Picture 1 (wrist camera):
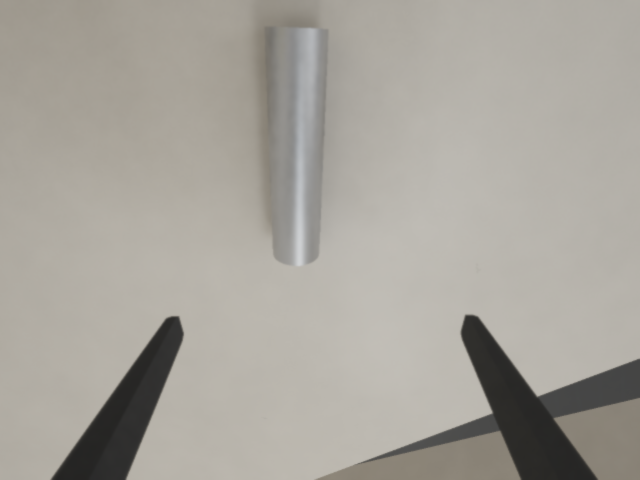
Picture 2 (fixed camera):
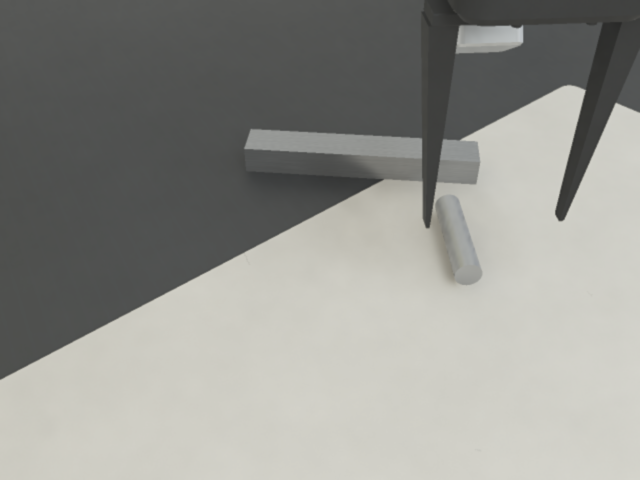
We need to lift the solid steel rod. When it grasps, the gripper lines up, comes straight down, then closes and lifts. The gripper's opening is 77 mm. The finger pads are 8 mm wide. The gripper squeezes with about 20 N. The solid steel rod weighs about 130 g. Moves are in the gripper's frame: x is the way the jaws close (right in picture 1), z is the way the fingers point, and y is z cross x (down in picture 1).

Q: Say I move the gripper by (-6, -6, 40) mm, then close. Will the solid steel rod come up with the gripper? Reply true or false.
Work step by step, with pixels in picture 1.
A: Open fingertips: (198, 232) and (410, 230)
Their height above the table: 8 mm
Way in: clear.
The fingers overlap it by 9 mm from their tips.
Width at the pads: 17 mm
Once gripped, the pads press on it head-on.
Weight: about 130 g
Center of mass: (296, 158), 27 mm horizontally from the middle of where it's gripped
The pads can hold that.
Answer: true
